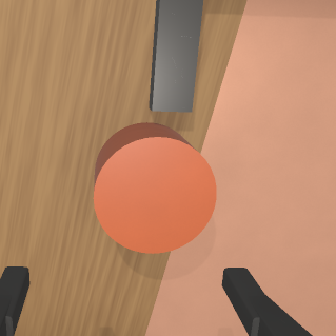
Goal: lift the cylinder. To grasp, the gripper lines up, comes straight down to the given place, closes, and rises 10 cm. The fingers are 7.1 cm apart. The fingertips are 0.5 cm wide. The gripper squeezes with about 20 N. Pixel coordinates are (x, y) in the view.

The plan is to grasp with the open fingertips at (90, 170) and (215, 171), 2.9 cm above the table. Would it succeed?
Yes
